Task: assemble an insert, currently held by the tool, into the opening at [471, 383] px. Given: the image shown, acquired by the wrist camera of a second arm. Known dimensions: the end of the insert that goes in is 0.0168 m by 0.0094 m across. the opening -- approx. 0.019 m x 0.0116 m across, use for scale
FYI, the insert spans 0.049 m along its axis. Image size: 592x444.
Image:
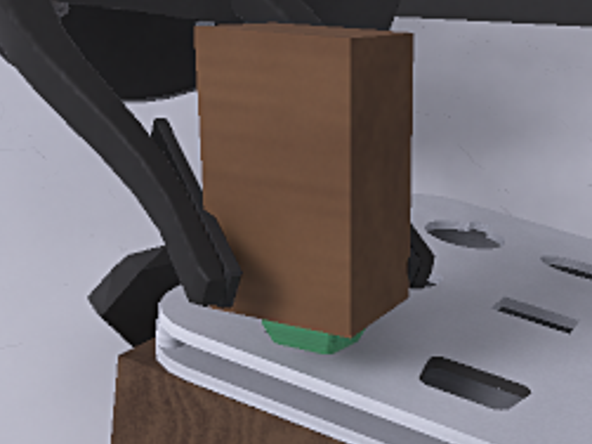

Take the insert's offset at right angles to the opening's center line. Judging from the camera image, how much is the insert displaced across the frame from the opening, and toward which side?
27.0 mm toward the left

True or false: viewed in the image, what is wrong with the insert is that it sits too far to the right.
False

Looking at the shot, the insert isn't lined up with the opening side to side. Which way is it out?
Left

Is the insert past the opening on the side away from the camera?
No

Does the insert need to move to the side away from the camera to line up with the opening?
Yes

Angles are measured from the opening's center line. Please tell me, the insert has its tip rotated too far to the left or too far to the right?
Too far to the right.

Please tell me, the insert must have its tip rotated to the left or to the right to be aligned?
To the left.
